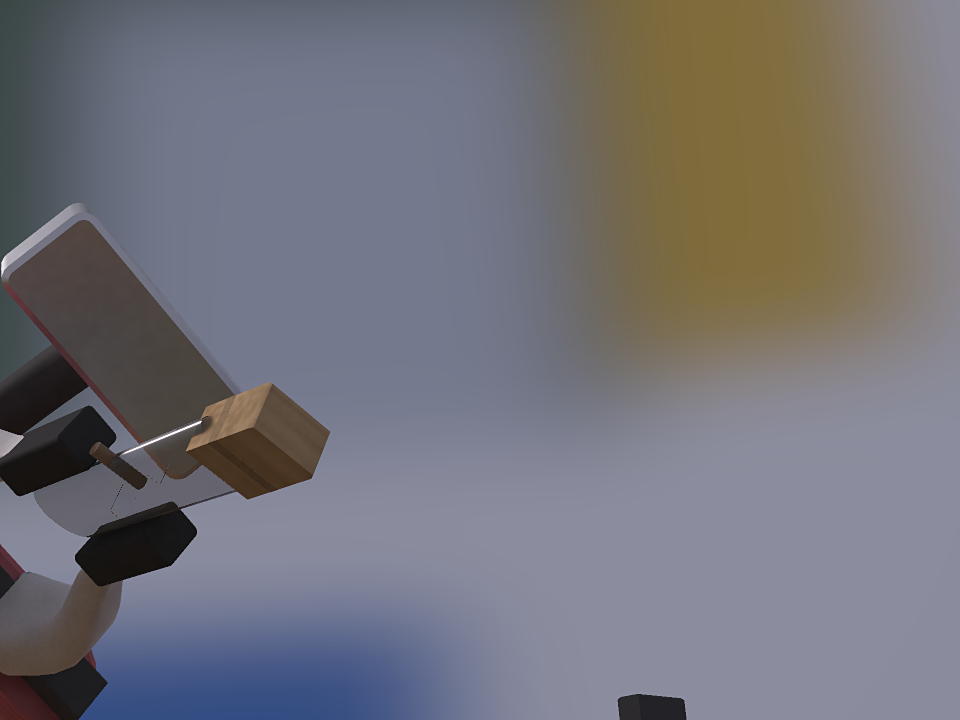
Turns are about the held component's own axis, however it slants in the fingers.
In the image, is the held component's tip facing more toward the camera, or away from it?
toward
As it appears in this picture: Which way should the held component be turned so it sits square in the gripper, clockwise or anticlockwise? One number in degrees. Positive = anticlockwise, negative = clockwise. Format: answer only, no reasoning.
-15
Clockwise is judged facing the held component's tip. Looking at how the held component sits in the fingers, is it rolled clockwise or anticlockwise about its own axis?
anticlockwise
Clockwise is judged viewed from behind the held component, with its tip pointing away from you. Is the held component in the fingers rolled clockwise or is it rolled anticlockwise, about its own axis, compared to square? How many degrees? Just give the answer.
clockwise, 15°
